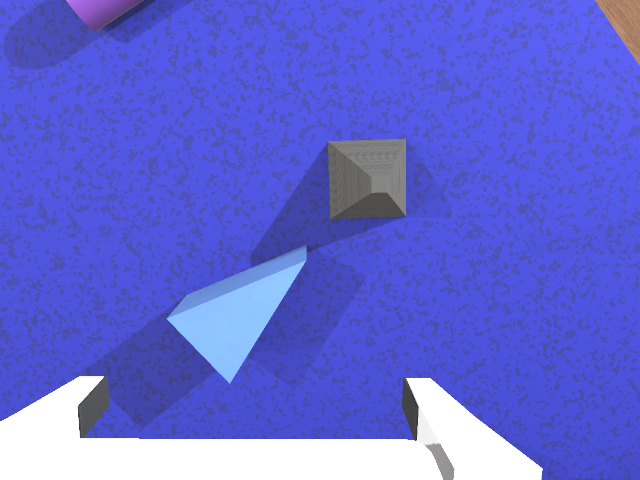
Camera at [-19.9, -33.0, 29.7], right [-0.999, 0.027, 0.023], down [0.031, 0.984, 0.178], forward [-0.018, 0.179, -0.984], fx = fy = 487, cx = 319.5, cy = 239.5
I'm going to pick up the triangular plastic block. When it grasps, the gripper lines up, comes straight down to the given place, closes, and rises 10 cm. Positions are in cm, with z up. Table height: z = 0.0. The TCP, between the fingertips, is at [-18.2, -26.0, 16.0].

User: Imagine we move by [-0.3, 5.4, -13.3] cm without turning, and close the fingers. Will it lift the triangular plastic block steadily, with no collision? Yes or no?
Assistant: No
